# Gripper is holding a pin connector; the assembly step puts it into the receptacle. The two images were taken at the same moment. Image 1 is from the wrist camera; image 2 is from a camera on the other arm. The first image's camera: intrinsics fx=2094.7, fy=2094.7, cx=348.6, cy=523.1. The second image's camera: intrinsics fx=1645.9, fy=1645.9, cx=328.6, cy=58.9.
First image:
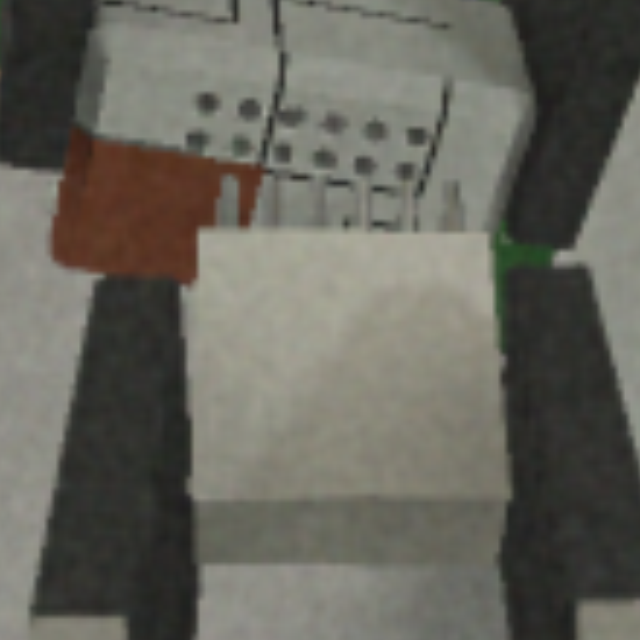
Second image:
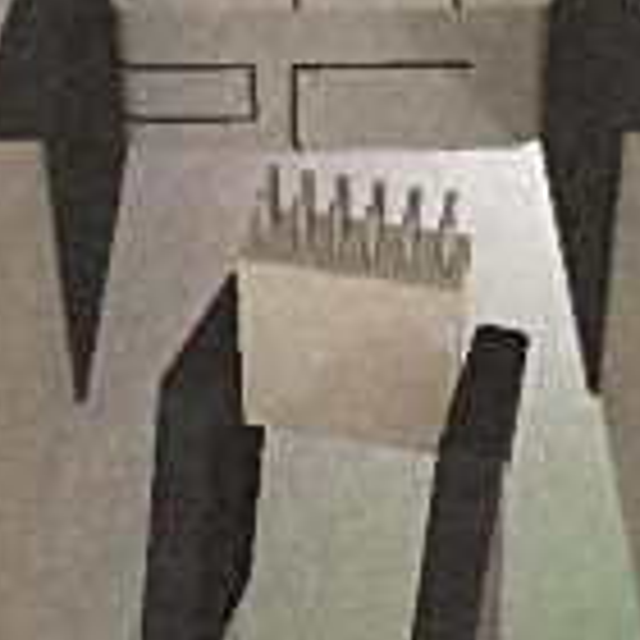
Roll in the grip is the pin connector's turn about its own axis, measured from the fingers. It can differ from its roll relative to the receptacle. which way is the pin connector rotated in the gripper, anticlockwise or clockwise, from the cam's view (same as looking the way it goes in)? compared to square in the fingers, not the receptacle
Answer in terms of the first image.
clockwise
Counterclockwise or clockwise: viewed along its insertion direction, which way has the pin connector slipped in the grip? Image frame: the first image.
It has slipped clockwise in the grip.
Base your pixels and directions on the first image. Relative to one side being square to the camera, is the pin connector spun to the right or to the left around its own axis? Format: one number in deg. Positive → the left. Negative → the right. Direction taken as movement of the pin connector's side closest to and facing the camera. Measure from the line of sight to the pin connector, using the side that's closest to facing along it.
-4
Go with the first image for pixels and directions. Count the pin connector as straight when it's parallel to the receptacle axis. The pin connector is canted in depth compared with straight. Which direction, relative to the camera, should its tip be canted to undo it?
Away from the camera
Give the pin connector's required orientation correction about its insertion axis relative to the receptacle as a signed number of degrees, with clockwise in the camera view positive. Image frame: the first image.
11°
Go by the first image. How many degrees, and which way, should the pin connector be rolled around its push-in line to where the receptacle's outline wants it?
11° clockwise.
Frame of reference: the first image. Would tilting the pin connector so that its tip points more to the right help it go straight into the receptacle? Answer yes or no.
no
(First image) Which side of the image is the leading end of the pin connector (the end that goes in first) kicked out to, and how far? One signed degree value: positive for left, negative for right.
-4°
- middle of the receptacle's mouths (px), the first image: [307, 140]
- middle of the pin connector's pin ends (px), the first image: [339, 200]
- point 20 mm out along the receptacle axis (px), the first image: [325, 291]
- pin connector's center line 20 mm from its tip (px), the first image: [344, 391]
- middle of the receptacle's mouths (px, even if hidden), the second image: [335, 125]
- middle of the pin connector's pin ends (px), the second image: [358, 193]
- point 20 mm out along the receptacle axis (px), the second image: [337, 294]
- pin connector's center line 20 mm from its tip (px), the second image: [354, 332]
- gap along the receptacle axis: 7.8 mm
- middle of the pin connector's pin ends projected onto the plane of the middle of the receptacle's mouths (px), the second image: [357, 125]
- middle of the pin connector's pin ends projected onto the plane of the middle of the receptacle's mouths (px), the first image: [332, 144]
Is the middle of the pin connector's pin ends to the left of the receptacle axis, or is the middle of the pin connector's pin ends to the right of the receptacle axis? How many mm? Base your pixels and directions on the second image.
2.1 mm right
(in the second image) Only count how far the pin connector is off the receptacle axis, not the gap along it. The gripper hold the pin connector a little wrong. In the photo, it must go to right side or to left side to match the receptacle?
Left side
